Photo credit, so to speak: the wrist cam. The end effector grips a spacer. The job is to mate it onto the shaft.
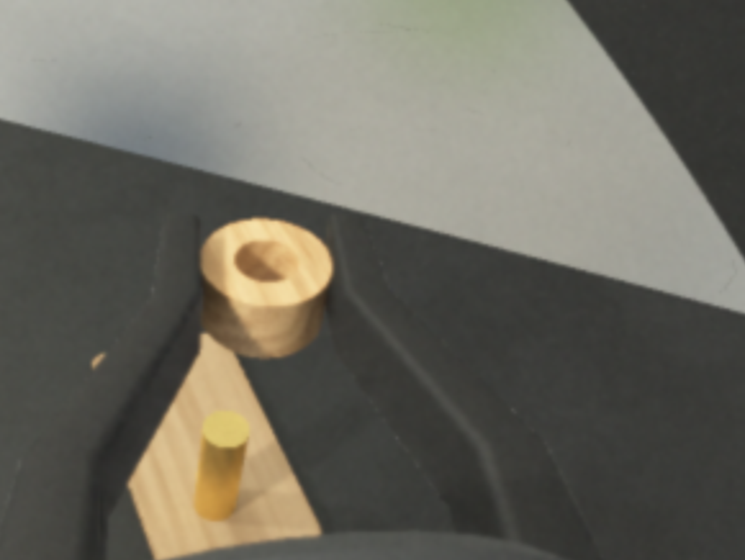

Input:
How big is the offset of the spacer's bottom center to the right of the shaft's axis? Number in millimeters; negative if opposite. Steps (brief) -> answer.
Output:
Bottom at (260, 313), shaft at (226, 428)
Gap along the axis ≈ 37.3 mm
Pushed straight on, it lands at (241, 431)
Its miss has a component of 15.2 px right
Scale that way ≈ 4.51 px/mm
Offset = 15.2 / 4.51 = 3.4 mm
Answer: +3.4
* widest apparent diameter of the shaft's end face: 47 px
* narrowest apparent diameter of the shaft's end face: 37 px
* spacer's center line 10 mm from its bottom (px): (264, 274)
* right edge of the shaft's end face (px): (249, 432)
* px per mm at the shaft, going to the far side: 3.5
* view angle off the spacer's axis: 46°
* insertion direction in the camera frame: [-0.05, 0.80, 0.60]
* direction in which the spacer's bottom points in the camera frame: [-0.01, 0.81, 0.59]
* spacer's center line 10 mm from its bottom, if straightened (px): (266, 274)
